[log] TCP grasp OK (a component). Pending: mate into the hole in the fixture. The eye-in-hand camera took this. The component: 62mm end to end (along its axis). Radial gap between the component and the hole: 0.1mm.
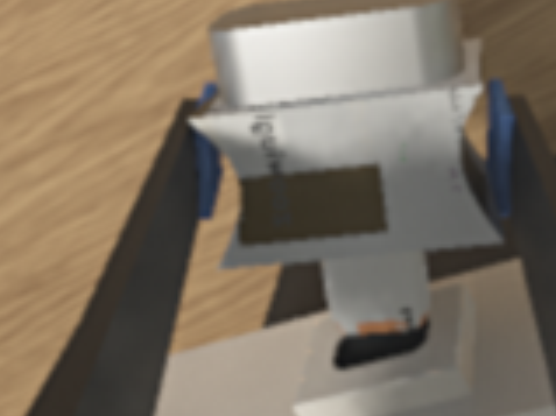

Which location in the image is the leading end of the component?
(383, 321)
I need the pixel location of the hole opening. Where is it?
(380, 341)
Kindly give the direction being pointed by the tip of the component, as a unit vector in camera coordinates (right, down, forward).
[0.15, 0.97, 0.19]
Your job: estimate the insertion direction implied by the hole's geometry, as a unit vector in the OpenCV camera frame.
[0.42, 0.85, 0.33]
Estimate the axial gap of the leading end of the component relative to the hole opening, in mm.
4 mm
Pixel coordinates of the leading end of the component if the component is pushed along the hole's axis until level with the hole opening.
(392, 337)
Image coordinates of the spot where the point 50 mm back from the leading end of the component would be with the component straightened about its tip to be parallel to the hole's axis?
(266, 107)
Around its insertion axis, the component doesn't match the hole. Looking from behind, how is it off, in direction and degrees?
Counter-clockwise by 5.4°
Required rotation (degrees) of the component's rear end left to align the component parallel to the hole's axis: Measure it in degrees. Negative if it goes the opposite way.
+17.9
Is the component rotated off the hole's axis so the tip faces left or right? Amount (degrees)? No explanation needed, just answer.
Left, 17.9°
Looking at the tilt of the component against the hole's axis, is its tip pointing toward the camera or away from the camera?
Toward
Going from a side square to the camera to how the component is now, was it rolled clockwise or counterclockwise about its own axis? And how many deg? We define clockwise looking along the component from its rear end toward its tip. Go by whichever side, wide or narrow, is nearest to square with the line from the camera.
Clockwise, 8.9°
